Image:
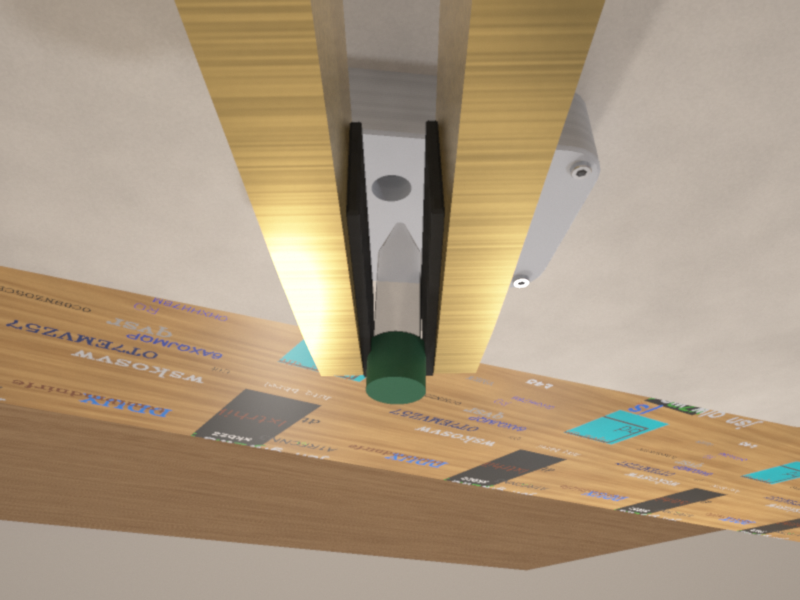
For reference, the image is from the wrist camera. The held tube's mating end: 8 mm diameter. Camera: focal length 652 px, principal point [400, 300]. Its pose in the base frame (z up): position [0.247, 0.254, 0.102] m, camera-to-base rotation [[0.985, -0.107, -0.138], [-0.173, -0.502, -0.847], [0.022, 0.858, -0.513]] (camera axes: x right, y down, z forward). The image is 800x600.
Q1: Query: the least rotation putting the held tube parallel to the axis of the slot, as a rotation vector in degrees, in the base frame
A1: [4, 2, 0]

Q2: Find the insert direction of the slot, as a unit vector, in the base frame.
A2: [0.00, 0.00, -1.00]

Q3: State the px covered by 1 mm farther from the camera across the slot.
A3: 3.0

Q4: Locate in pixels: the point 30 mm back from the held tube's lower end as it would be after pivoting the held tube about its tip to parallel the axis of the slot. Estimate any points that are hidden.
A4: [404, 370]

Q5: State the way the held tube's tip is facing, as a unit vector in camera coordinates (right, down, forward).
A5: [0.02, -0.82, 0.57]

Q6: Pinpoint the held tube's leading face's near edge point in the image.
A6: [400, 222]

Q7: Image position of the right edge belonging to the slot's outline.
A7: [411, 188]

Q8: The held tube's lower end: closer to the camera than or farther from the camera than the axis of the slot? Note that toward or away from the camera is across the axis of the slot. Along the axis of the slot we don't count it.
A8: closer

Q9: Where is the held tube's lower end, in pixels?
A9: [400, 225]

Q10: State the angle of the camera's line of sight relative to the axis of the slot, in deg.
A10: 49 degrees

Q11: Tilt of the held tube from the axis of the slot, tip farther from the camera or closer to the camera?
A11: farther

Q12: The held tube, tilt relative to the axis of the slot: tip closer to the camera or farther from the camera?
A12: farther

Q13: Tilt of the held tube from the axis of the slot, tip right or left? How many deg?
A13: right, 2 degrees

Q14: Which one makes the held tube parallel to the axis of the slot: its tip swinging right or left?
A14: left

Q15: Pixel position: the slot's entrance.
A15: [391, 188]

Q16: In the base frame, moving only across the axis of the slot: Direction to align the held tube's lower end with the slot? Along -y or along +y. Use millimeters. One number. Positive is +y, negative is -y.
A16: -11.1

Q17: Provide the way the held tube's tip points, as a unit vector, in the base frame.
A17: [0.03, -0.08, -1.00]

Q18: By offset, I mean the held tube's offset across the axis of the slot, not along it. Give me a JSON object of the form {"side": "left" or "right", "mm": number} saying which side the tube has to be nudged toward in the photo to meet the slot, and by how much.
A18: {"side": "left", "mm": 1.6}

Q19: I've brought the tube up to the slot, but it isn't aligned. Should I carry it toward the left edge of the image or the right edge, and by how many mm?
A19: The left edge, 1.6 mm

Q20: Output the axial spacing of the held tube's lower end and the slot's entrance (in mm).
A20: 19.1 mm
